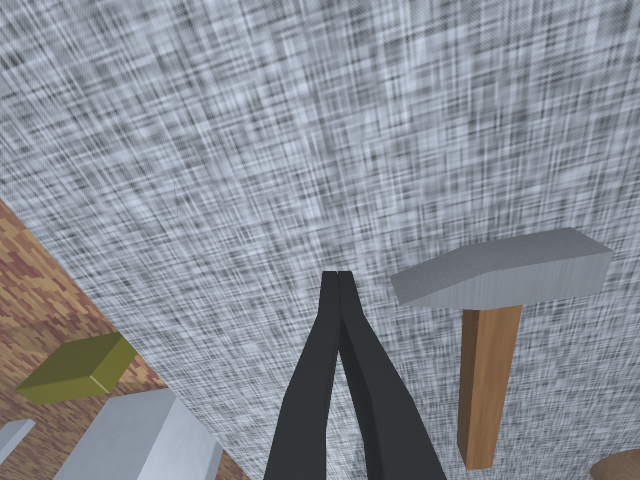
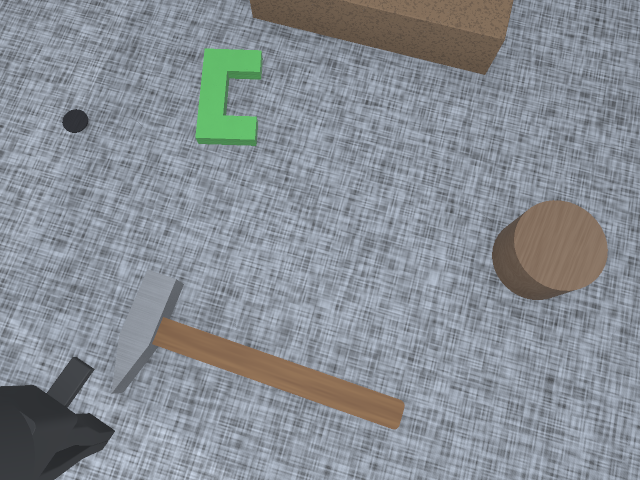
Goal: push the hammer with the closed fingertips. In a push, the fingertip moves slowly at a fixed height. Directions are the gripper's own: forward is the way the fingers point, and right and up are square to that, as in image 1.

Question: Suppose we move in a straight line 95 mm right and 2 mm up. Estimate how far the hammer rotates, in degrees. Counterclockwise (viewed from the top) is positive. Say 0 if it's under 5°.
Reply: 0

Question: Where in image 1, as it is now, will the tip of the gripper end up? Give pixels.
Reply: (518, 288)

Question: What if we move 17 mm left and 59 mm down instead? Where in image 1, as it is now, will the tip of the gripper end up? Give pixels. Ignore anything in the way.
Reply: (306, 362)

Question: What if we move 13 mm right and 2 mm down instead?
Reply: (360, 292)

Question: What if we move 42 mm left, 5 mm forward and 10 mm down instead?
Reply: (260, 295)

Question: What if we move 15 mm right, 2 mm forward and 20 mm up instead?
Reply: (367, 254)
